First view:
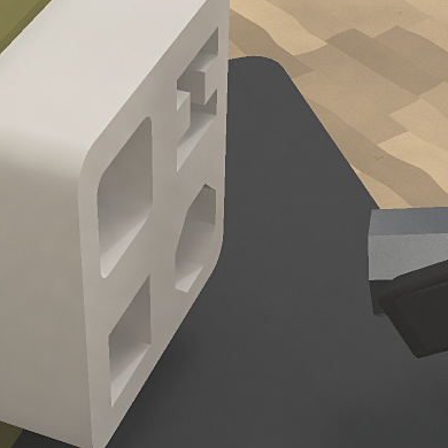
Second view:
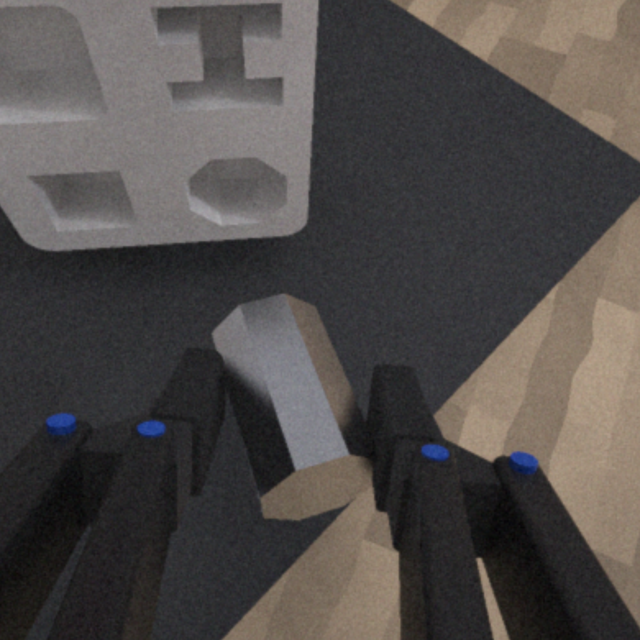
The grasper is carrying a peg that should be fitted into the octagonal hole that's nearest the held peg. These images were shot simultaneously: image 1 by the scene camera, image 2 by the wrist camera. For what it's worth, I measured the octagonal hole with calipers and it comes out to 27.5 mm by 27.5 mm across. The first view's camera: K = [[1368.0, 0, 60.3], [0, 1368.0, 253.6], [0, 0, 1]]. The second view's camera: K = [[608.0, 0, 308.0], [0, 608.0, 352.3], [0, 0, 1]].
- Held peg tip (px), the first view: (375, 263)
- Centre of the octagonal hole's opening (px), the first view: (196, 238)
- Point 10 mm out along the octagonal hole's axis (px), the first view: (232, 248)
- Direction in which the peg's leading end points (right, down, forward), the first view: [-0.94, 0.03, 0.34]
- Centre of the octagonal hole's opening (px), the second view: (237, 193)
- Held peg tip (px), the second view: (265, 333)
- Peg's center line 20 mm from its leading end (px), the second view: (290, 400)
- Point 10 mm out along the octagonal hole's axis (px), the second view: (239, 223)
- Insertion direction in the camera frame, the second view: [-0.10, -0.90, 0.42]
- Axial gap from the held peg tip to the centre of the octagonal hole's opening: 45.2 mm
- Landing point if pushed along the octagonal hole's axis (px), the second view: (253, 186)
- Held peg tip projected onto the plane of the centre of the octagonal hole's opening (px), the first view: (202, 219)

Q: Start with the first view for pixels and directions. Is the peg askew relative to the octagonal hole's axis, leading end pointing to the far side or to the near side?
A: Near side

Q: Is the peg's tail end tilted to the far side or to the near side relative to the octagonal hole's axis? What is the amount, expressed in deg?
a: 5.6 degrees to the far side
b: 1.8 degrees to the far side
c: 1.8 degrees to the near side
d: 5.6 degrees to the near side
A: b

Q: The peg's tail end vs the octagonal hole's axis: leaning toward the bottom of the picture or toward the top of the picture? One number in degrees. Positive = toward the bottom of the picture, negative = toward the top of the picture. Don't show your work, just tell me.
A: -16.2

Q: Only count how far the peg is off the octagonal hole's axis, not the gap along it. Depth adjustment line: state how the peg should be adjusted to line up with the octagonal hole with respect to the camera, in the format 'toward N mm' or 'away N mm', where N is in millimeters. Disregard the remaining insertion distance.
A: toward 1.7 mm

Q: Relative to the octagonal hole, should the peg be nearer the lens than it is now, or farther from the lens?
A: Nearer

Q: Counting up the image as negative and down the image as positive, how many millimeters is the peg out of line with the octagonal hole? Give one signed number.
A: -5.1 mm

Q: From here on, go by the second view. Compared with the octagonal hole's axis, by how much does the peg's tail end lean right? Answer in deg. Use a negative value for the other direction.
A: 11.8

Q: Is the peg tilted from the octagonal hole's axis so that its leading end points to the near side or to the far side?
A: Far side

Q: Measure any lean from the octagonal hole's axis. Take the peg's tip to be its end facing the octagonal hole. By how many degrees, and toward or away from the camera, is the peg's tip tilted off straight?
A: 11.4 degrees, away from the camera.
